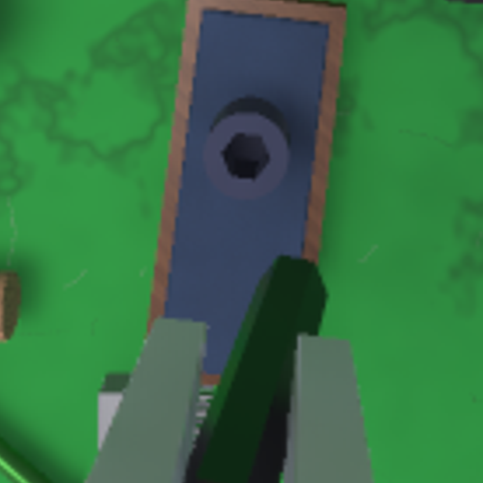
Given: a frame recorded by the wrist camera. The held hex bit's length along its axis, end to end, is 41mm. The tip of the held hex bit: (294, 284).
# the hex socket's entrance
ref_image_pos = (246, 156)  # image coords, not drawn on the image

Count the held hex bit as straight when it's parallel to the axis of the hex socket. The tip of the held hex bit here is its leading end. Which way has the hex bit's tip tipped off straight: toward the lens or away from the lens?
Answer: Toward the lens, by 7°.
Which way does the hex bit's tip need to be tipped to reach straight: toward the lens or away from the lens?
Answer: Away from the lens, by 7°.
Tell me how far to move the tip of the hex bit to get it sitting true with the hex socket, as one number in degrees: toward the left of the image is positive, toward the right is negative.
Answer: 9°
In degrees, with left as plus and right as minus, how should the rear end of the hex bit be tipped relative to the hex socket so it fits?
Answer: -9°
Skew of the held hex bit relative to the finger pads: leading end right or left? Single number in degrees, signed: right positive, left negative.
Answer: +9
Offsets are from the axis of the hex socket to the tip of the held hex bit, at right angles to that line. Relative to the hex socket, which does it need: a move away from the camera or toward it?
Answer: away
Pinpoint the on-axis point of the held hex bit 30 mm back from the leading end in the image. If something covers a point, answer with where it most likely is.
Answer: (241, 446)
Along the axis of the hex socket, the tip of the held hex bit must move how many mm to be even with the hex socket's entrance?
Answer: 64.3 mm
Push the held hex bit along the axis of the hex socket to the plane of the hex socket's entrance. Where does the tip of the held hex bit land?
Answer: (299, 139)
